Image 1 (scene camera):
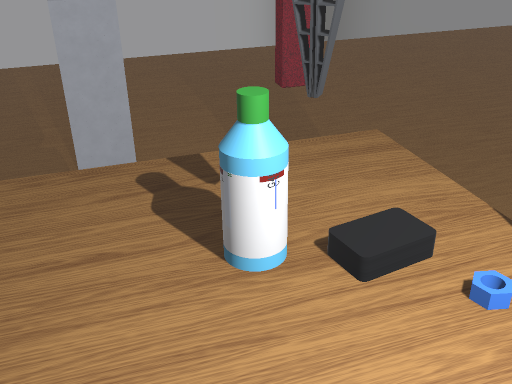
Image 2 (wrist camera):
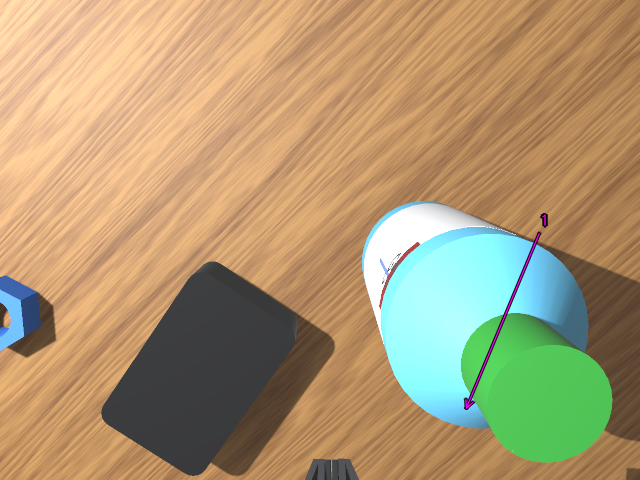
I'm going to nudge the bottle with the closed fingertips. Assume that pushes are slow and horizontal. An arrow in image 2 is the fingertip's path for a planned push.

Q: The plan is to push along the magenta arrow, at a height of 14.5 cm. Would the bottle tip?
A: Yes.
